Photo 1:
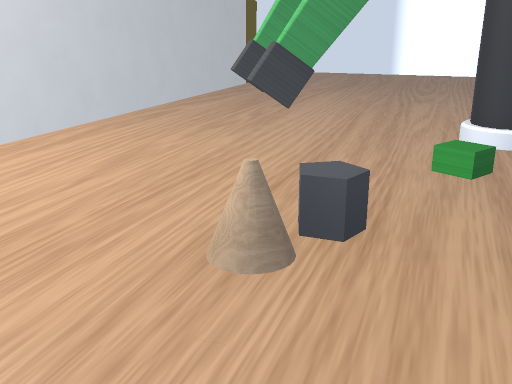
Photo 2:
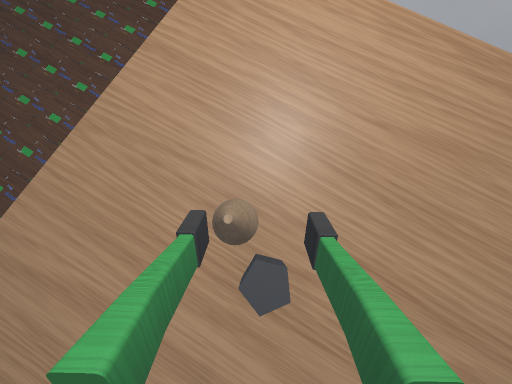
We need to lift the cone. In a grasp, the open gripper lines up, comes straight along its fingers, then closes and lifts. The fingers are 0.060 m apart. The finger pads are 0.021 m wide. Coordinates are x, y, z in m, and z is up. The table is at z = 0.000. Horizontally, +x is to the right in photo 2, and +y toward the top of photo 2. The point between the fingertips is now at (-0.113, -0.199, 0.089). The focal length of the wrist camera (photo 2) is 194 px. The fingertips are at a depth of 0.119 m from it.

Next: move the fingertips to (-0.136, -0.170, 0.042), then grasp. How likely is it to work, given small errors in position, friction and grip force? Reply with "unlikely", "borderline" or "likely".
unlikely

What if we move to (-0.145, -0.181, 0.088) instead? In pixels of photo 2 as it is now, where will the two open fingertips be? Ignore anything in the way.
(159, 197) and (253, 198)

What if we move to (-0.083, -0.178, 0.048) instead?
(256, 201) and (328, 202)

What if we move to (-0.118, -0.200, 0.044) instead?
(214, 228) and (286, 229)

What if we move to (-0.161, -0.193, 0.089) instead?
(131, 216) and (227, 217)

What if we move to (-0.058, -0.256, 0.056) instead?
(291, 305) and (374, 307)

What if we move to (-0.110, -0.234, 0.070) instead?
(216, 278) and (305, 280)

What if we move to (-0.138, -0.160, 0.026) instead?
(199, 186) and (261, 187)

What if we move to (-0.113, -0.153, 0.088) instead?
(211, 154) and (302, 156)
